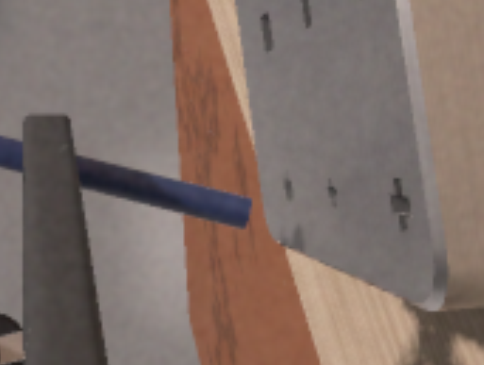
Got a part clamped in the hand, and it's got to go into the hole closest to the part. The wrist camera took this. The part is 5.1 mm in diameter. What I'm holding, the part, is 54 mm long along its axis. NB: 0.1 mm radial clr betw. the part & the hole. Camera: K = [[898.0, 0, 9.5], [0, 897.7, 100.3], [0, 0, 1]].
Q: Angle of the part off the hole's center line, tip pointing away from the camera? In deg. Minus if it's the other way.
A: 0.0
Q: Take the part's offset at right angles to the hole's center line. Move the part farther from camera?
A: Yes
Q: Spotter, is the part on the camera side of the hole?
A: Yes
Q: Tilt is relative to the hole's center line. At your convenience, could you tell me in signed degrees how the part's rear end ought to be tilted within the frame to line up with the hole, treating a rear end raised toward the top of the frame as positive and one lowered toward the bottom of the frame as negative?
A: -20.8°
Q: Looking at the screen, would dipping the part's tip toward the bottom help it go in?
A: No
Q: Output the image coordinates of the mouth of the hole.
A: (288, 187)
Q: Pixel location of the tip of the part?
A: (247, 213)
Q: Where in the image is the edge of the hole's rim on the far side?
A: (284, 188)
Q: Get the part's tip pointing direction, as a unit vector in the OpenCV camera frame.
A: [0.96, 0.24, -0.12]
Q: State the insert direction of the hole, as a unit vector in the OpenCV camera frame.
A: [0.99, -0.12, -0.07]
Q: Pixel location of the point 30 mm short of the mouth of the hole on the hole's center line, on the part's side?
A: (107, 208)
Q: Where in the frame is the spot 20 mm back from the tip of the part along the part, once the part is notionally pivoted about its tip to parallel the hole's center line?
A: (120, 227)
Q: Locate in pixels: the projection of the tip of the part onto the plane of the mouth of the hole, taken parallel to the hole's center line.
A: (301, 207)
